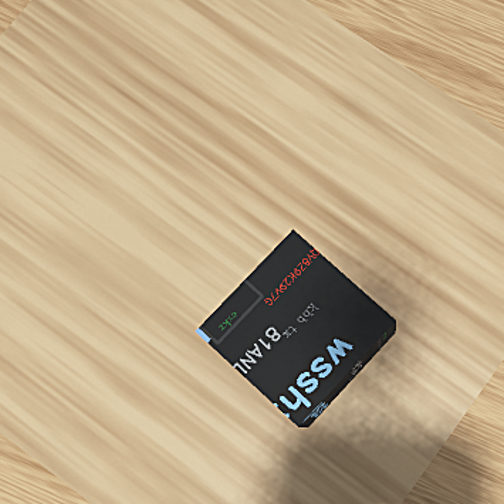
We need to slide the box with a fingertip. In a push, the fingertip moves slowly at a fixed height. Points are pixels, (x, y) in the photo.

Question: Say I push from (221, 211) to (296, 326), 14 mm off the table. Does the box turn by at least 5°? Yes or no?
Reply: No
